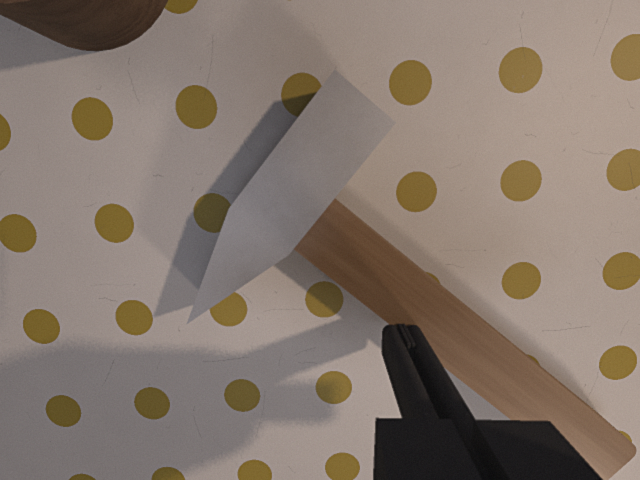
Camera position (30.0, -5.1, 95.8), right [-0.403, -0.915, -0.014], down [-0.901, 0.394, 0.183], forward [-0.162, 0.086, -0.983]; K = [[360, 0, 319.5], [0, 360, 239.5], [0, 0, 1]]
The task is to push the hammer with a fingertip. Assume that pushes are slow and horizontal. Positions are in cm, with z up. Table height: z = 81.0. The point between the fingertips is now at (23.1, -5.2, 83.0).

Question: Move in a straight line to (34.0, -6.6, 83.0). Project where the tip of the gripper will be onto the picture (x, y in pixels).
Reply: (318, 43)

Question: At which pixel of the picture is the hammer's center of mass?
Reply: (309, 208)

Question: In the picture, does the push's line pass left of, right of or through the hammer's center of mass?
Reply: Right of it

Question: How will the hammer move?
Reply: It slides, and turns counterclockwise by about 35° (seen from above).
